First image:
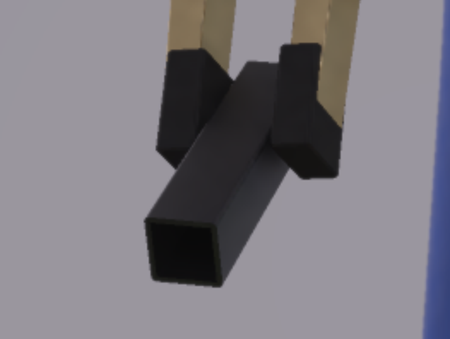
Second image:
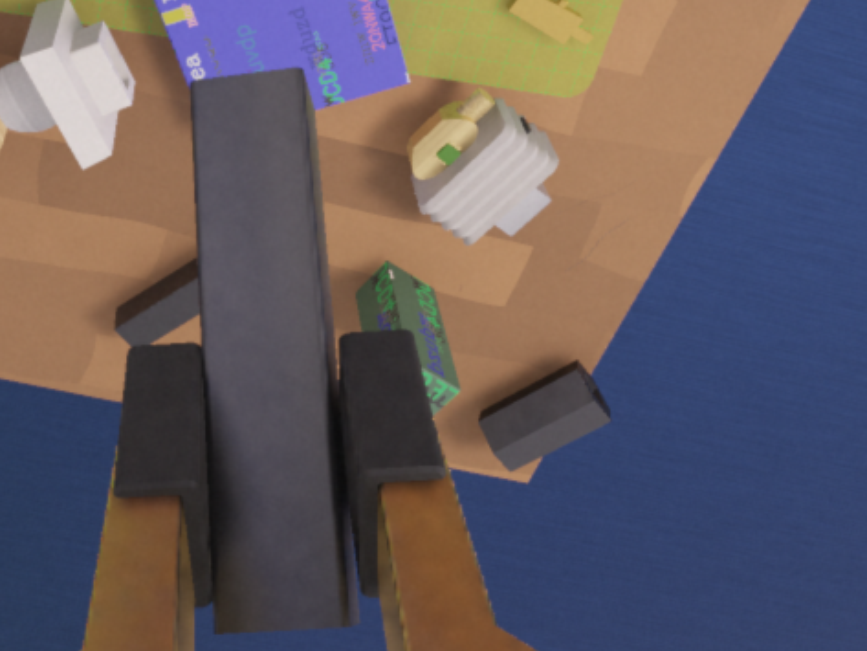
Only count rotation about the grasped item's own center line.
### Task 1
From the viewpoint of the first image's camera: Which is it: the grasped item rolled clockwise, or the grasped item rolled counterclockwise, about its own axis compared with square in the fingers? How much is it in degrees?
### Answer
8 degrees clockwise

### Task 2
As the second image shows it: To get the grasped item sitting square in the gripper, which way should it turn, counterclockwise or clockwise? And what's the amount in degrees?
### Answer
8 degrees clockwise

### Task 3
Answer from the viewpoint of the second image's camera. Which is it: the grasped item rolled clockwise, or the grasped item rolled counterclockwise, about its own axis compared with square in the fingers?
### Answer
counterclockwise

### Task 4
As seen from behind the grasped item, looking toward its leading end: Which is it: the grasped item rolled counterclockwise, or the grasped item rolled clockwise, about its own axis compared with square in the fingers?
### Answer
counterclockwise

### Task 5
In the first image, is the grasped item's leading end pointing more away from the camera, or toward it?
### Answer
toward
